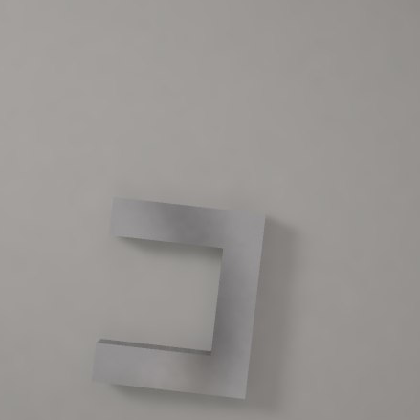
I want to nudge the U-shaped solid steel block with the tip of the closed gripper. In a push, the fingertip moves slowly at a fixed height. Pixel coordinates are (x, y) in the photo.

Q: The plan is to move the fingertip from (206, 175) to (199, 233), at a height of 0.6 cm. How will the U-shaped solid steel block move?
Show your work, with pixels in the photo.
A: In the photo, it goes mostly down.
The center of mass is at (194, 298).
The push's line passes through the center of mass.
Pushing down, through the center of mass, slides it with almost no turn.
Answer: It slides along with almost no turn.
